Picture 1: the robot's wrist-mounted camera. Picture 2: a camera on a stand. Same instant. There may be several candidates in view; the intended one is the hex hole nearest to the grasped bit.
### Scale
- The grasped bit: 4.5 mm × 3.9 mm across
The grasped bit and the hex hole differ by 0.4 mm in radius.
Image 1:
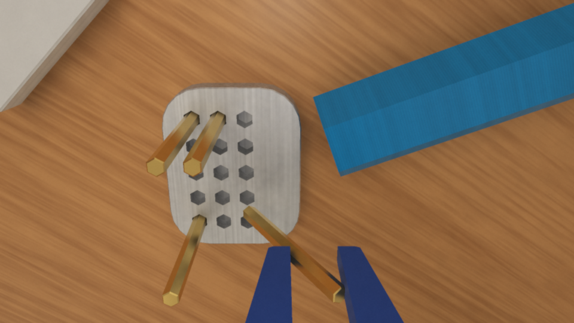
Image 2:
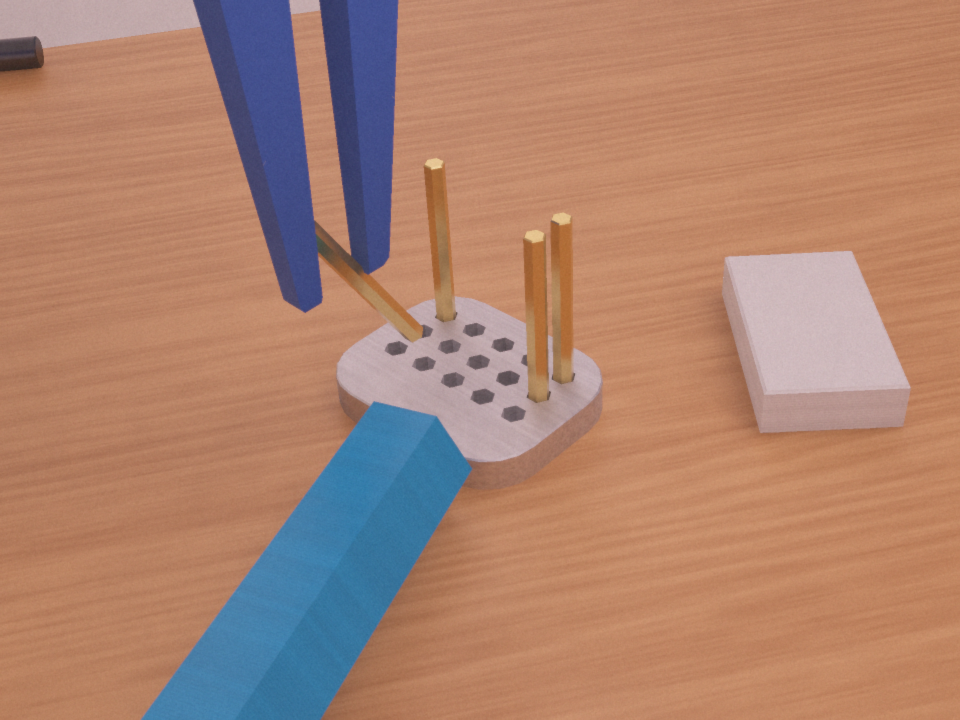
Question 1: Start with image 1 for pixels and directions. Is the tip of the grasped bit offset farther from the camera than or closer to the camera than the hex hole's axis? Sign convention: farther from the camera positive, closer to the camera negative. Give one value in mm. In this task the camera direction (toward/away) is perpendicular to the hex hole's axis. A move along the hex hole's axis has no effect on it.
0.5

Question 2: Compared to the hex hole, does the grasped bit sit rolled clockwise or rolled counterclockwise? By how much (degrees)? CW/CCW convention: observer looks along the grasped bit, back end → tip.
0.0°

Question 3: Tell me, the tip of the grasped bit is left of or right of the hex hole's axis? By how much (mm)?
right, 1.2 mm

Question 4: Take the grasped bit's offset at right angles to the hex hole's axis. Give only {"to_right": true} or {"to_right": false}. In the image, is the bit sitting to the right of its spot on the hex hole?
{"to_right": true}

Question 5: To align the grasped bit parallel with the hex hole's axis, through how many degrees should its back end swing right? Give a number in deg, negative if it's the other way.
-31.3

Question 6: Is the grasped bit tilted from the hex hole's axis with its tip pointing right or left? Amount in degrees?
left, 31.3°

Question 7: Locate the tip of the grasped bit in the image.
(248, 211)

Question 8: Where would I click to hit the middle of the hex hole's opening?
(247, 197)

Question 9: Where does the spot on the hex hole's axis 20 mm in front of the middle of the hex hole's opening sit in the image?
(241, 229)

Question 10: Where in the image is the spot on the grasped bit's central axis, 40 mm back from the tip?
(328, 284)

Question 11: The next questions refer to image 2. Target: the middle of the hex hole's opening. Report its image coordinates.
(424, 363)

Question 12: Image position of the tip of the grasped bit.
(414, 333)

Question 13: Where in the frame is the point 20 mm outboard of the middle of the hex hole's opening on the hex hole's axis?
(416, 287)

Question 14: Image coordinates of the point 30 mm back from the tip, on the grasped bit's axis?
(343, 264)

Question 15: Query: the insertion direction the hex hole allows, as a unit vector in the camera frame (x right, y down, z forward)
[0.05, 0.79, 0.62]

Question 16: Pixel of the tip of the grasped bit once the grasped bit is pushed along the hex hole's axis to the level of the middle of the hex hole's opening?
(418, 365)

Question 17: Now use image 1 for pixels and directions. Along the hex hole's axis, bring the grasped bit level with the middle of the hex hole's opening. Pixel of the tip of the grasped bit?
(250, 199)
